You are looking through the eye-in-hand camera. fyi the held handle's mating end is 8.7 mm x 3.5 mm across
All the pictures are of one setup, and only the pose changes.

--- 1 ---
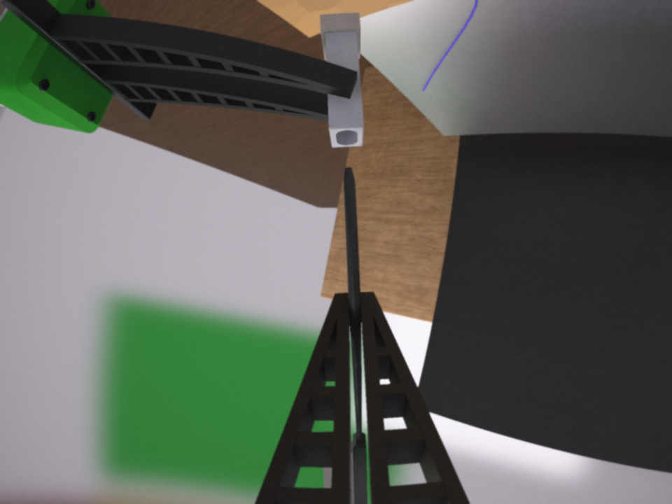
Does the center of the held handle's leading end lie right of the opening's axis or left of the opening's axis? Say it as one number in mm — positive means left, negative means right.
0.0
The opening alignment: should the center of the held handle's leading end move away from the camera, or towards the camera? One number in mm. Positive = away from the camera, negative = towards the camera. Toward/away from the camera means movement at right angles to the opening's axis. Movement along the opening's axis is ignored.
0.0
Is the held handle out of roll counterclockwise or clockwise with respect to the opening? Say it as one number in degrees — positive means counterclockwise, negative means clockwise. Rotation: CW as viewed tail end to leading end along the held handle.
0.0
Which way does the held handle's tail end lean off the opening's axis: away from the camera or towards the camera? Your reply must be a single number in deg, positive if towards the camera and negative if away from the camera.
0.0
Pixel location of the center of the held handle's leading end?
(348, 169)

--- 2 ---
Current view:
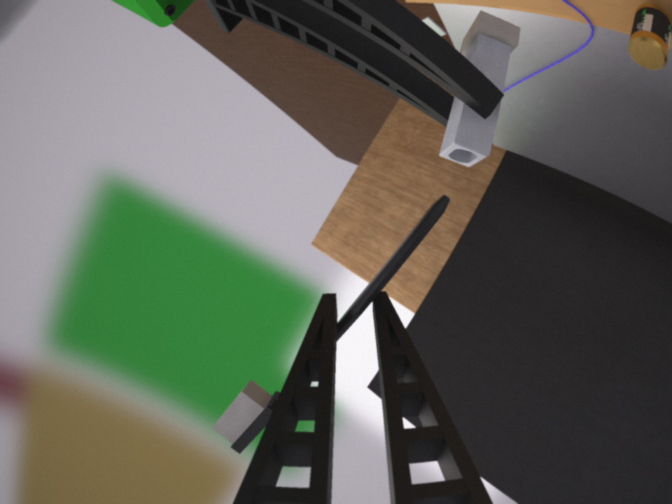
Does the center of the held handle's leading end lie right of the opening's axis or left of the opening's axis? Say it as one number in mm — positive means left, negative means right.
1.3
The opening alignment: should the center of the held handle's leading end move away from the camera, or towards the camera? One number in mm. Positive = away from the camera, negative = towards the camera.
-3.1
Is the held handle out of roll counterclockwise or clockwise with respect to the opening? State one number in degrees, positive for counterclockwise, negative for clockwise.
2.7
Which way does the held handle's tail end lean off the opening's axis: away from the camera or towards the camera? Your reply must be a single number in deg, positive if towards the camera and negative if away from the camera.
-2.2
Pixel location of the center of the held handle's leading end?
(446, 197)

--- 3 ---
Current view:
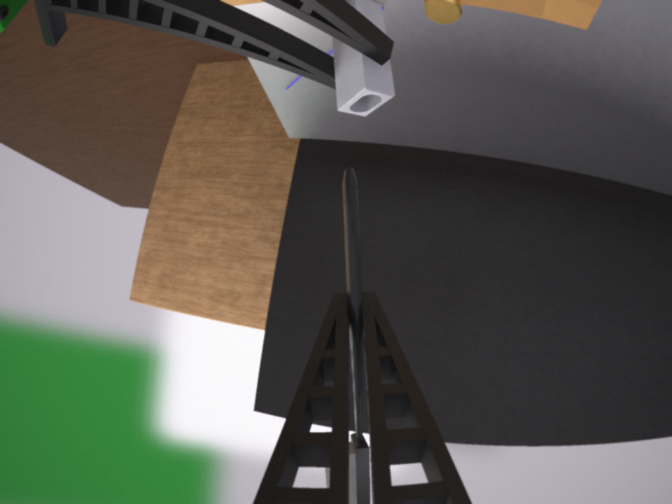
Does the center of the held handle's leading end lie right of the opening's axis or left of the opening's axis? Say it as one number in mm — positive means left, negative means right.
6.5
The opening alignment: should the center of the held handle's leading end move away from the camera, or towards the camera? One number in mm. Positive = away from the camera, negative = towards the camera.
-9.0
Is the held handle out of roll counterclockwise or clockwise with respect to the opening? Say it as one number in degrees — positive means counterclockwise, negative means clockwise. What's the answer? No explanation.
22.4
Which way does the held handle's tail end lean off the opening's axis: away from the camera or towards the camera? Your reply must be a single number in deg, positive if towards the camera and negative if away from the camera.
0.7
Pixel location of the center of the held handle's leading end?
(348, 169)

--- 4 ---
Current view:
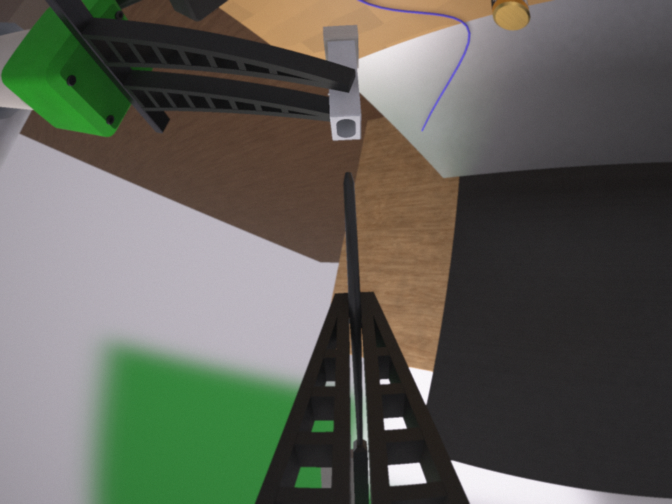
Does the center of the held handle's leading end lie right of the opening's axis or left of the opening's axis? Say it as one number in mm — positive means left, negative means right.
0.1
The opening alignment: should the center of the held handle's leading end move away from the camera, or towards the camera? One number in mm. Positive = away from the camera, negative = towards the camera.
0.6
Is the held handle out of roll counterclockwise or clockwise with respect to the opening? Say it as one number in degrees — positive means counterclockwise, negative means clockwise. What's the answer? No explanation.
0.0
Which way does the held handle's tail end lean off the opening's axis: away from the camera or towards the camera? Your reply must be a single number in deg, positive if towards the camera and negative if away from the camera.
0.1
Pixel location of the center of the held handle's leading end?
(348, 175)

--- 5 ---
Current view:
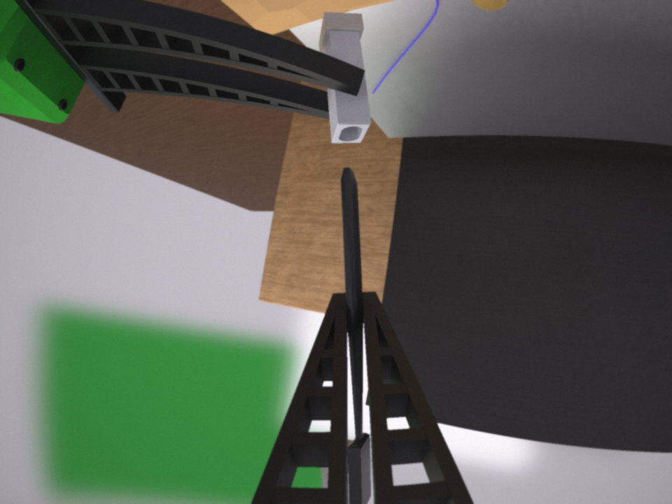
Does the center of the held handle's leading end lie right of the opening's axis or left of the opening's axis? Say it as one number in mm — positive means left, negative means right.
1.6
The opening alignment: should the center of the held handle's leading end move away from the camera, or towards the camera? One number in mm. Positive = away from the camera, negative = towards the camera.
2.2
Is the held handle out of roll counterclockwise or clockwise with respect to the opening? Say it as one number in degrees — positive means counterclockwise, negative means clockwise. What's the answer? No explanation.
26.7
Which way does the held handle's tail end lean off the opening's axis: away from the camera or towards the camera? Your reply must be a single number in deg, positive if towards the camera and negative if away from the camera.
0.3
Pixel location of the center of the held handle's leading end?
(348, 169)

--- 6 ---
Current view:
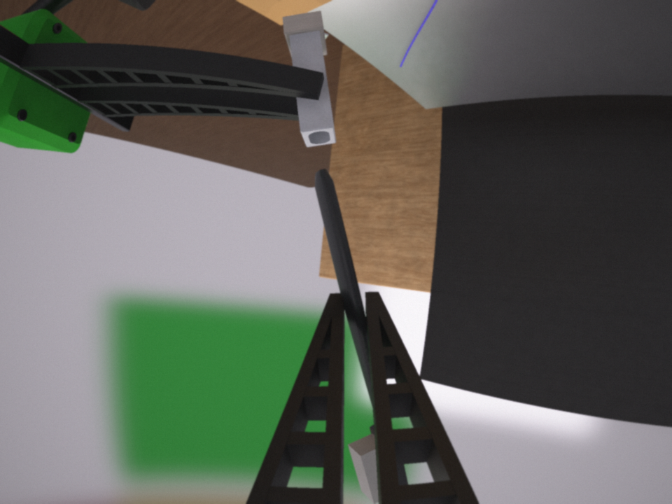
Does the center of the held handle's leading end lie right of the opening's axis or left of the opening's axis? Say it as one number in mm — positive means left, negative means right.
1.0
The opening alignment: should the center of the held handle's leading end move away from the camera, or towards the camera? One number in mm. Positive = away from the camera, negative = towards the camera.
8.5
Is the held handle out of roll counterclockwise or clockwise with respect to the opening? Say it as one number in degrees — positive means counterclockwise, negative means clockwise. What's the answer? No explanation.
-25.7
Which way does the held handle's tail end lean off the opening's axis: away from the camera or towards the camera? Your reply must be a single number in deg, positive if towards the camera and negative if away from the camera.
-3.9
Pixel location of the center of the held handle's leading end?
(320, 171)

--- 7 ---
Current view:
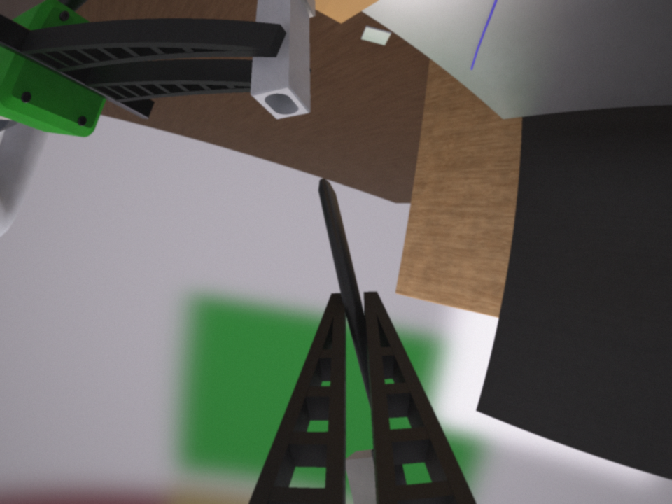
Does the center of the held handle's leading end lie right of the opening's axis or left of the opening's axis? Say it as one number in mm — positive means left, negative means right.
-11.8
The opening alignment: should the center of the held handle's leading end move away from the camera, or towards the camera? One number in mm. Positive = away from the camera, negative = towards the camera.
-30.3
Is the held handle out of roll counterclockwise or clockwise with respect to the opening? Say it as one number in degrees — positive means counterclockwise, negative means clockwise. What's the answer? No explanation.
8.4
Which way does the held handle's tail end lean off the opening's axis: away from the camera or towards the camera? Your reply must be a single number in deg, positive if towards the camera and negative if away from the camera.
14.5
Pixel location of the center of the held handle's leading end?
(324, 182)

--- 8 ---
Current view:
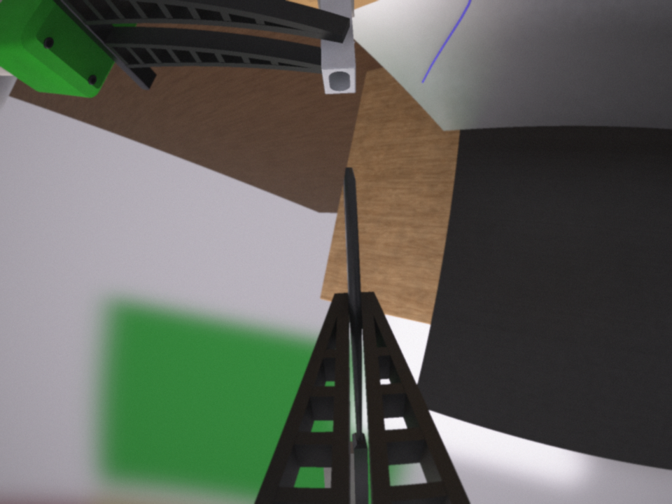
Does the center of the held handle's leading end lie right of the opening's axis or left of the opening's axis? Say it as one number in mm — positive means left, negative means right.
-1.6
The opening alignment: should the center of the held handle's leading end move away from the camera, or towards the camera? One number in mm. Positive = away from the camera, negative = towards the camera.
-5.3
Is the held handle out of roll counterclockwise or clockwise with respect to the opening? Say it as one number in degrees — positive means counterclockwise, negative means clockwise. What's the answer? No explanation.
-3.5
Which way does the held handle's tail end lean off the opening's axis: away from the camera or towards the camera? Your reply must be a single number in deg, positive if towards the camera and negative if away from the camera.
-1.0
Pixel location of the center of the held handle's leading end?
(348, 169)
